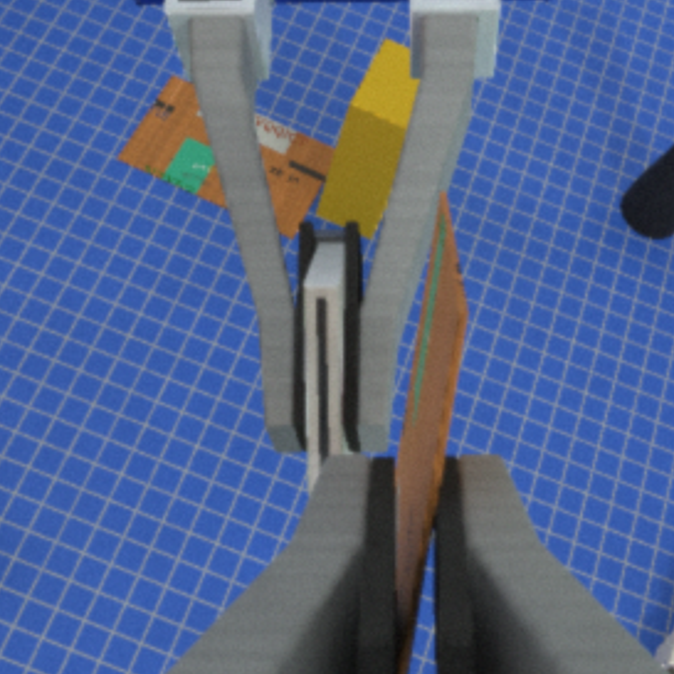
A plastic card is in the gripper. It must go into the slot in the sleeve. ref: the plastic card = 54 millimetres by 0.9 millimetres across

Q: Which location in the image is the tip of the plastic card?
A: (415, 359)
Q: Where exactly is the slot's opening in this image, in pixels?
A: (324, 460)
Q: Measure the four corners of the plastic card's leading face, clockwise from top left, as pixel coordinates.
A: (438, 199), (444, 200), (393, 513), (388, 512)
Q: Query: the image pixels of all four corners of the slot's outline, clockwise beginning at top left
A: (315, 301), (326, 301), (332, 614), (322, 614)
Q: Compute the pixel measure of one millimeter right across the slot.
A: 6.1
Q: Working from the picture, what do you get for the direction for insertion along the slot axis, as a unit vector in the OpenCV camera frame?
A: [0.02, -0.16, 0.99]
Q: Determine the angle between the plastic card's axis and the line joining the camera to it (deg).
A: 15
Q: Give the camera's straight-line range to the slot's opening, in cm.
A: 21.8 cm
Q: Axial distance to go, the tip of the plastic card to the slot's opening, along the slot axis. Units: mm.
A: 5.1 mm
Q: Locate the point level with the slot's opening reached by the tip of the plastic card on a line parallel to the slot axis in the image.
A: (415, 350)
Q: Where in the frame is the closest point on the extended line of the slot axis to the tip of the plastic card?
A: (322, 472)
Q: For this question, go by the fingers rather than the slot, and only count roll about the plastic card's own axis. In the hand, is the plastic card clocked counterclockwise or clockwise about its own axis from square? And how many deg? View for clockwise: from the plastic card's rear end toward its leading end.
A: 9° clockwise
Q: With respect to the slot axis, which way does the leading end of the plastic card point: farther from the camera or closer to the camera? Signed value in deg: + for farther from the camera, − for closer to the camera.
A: 1
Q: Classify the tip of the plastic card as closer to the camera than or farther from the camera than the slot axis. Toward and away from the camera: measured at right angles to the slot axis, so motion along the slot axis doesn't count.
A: closer
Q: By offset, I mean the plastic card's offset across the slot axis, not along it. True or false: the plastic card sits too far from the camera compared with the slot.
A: False
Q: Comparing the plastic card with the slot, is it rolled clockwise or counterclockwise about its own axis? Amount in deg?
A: 9° clockwise
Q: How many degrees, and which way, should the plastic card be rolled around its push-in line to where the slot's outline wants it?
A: 9° counterclockwise.
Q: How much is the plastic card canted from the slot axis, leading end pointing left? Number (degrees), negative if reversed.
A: 0
